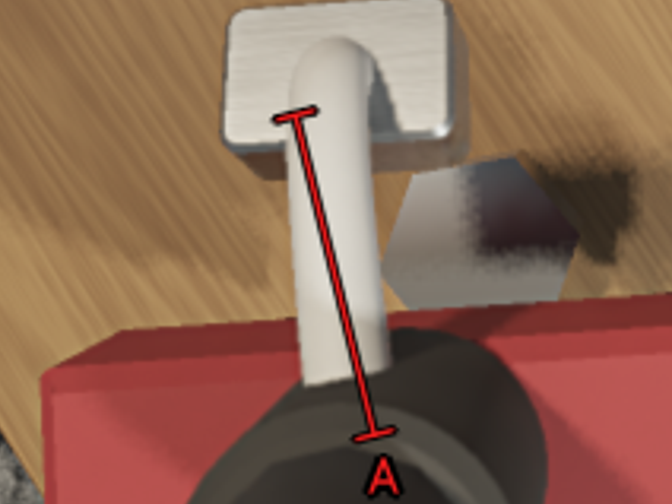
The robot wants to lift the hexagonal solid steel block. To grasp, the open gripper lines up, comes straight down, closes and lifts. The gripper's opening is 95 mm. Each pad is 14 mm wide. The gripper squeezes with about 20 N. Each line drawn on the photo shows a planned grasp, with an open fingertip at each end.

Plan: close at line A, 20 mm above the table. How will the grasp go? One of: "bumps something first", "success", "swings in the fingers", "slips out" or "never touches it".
never touches it
